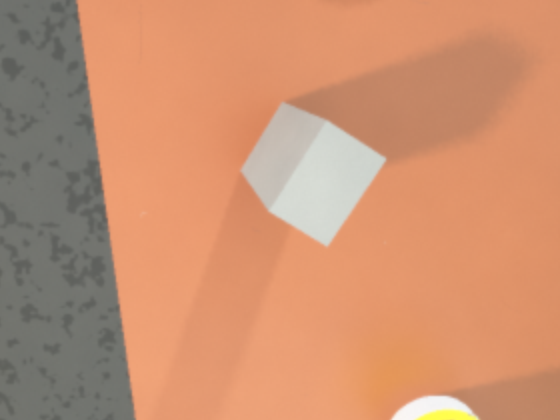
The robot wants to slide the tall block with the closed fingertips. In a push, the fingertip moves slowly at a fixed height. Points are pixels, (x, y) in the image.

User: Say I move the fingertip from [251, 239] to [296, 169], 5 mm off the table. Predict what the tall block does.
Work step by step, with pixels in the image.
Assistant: In the image, it goes mostly up.
The center of mass is at [302, 165]. Projected to the push's height, it's at [285, 152].
The push's line passes right of the center of mass.
Pushing up, right of the center of mass, turns it counterclockwise.
Answer: It slides, and turns counterclockwise by about 35° (seen from above).
